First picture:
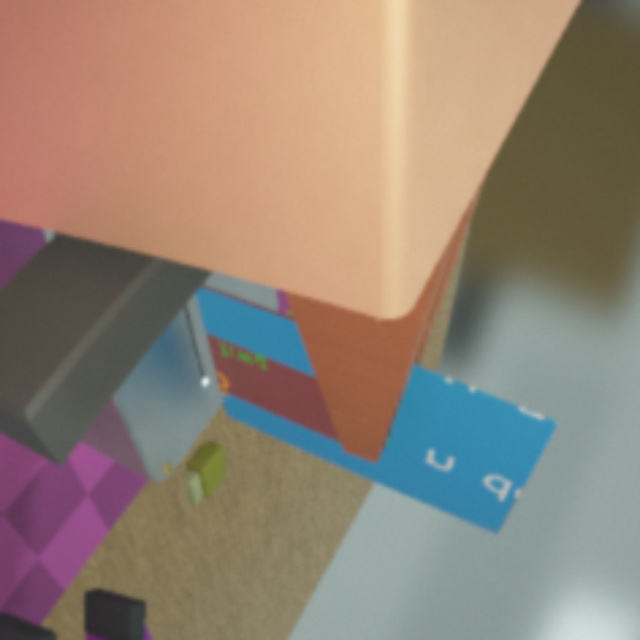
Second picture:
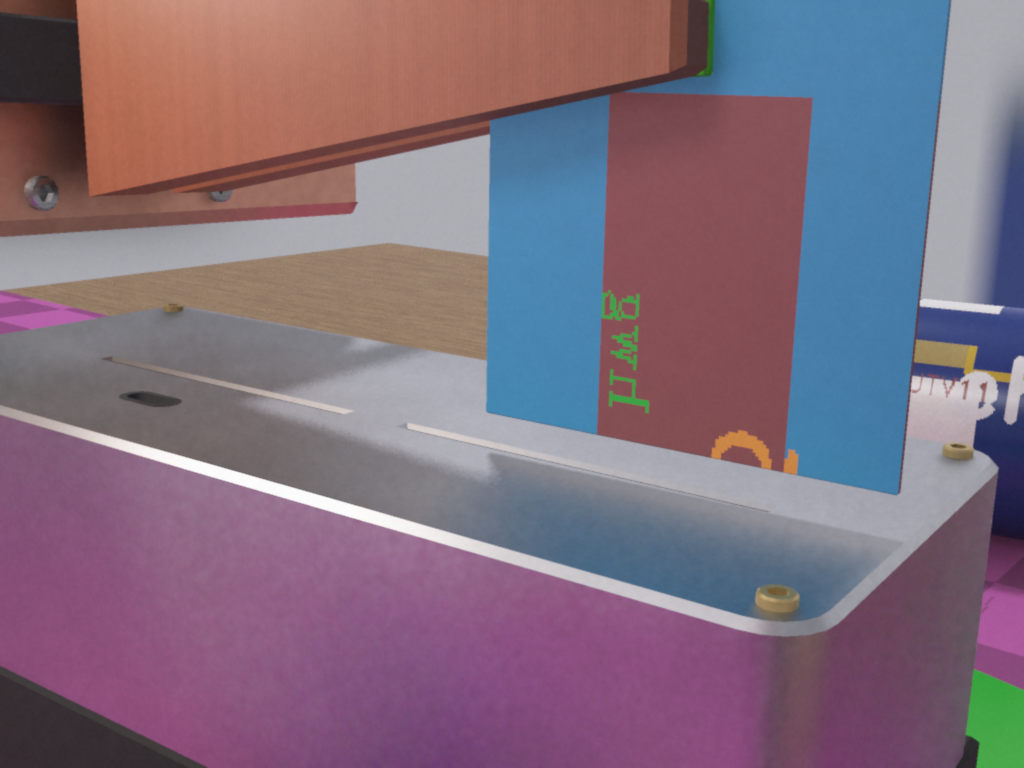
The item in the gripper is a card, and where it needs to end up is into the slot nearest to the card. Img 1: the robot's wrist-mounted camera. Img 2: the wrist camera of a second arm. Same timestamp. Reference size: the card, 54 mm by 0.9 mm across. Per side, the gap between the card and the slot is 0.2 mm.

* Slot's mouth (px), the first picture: [188, 312]
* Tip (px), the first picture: [212, 357]
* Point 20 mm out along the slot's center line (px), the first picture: [255, 338]
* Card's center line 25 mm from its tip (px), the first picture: [293, 391]
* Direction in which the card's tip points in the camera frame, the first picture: [-0.90, -0.37, 0.21]
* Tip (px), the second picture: [673, 449]
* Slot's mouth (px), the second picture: [568, 462]
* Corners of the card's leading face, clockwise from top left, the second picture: [494, 414], [498, 413], [887, 491], [884, 493]
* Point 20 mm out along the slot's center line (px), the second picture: [573, 308]
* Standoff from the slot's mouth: 4.6 mm
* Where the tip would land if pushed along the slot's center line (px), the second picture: [671, 485]
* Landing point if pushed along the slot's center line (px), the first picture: [198, 351]
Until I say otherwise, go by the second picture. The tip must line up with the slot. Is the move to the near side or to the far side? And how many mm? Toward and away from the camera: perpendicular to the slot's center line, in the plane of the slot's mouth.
7.1 mm to the far side
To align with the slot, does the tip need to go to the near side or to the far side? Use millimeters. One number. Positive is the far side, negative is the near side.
7.1
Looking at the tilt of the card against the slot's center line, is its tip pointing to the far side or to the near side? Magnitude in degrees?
1° to the far side
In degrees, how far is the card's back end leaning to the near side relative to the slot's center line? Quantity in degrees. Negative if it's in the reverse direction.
1
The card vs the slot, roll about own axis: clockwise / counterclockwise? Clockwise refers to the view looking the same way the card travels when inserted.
Counterclockwise
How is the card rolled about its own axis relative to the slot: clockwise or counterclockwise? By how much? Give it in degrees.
2° counterclockwise
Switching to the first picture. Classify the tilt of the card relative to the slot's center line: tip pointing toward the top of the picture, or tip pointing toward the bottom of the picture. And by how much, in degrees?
1° up
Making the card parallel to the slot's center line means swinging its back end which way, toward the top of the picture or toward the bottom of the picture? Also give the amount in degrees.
1° up
